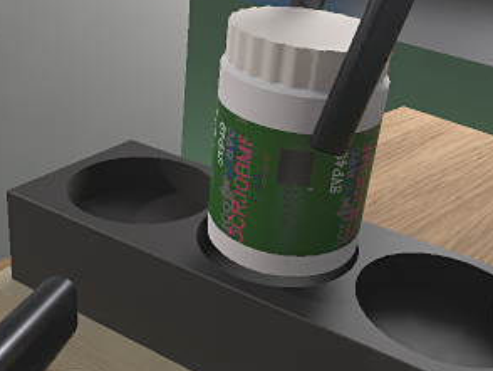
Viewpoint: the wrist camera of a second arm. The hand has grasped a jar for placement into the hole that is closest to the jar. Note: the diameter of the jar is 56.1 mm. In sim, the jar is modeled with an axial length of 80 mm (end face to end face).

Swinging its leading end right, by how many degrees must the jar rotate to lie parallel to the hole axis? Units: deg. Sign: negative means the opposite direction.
0
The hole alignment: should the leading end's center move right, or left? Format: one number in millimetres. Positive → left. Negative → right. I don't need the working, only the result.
1
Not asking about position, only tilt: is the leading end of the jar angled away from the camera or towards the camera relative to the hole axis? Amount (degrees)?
Away, 2 degrees
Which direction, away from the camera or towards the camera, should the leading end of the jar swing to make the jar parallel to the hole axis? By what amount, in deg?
Towards, 2 degrees
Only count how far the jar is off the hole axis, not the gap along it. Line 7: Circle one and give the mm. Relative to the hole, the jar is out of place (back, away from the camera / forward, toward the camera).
Forward, toward the camera, 12 mm
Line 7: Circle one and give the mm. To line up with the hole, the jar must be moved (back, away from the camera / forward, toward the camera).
Back, away from the camera, 12 mm
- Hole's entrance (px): (278, 238)
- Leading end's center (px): (281, 234)
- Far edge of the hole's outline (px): (283, 201)
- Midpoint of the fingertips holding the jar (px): (297, 113)
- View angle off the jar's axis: 57 degrees
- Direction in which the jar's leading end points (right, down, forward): [-0.12, 0.90, 0.42]
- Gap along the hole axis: 9 mm
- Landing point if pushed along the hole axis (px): (279, 255)
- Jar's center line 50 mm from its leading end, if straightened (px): (298, 109)
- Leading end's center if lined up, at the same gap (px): (280, 218)
